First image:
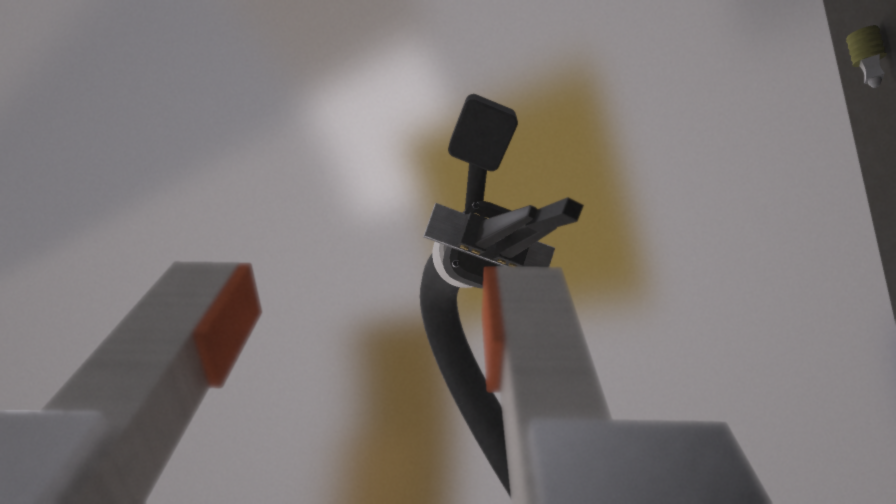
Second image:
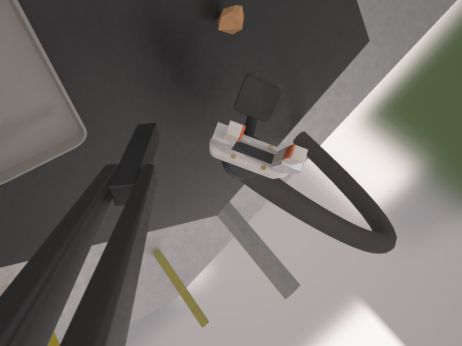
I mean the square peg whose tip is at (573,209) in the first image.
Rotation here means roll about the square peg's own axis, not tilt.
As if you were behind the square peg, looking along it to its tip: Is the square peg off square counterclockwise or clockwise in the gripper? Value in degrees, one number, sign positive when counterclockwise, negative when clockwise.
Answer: 4
